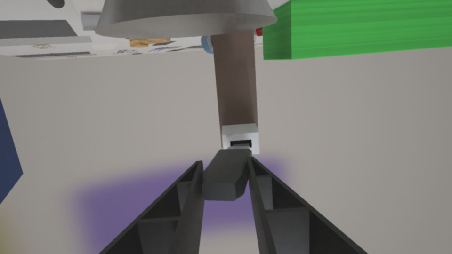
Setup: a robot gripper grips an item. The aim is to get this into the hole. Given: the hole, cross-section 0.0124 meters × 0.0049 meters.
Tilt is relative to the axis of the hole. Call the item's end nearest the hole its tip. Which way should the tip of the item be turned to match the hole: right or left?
Left
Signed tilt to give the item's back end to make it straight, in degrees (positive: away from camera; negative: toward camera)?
+2.6°
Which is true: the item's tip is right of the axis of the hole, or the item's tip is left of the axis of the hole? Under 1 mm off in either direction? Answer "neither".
left
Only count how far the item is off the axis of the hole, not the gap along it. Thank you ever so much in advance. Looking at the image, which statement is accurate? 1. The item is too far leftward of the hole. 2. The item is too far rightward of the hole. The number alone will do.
1
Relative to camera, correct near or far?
Near
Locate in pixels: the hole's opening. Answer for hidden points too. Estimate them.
[241, 144]
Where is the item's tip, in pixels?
[239, 149]
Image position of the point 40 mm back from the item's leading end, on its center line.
[223, 181]
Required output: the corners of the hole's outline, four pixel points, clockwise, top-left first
[229, 141], [251, 139], [252, 147], [230, 149]
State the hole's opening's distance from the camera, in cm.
14.9 cm
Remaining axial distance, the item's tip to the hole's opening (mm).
5.1 mm
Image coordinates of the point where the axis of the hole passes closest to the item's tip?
[241, 147]
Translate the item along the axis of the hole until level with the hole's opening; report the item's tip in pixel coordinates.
[238, 146]
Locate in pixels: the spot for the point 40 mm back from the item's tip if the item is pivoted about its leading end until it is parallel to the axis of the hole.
[243, 183]
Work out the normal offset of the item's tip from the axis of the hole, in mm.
2.0 mm
